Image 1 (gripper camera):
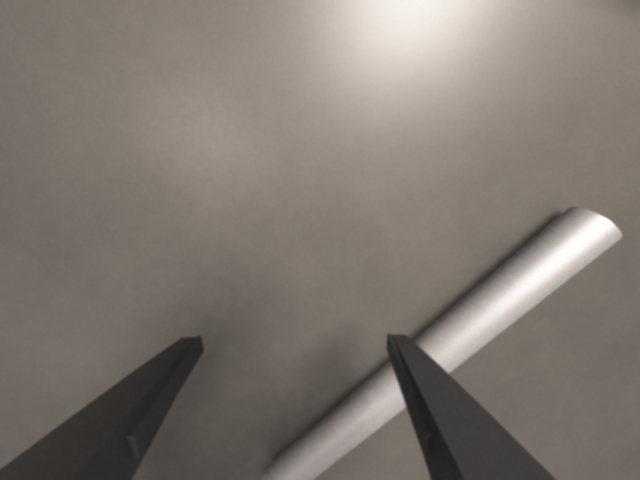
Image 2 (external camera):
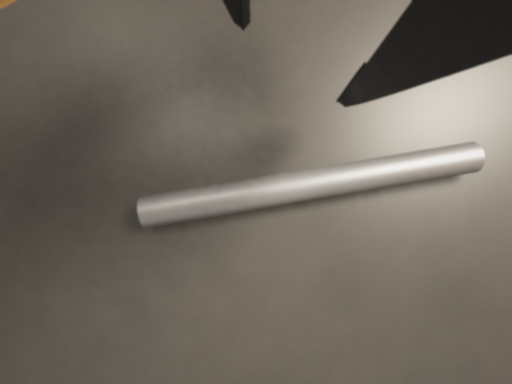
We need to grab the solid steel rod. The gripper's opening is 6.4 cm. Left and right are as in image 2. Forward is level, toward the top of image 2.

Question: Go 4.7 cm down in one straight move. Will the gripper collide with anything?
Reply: Yes
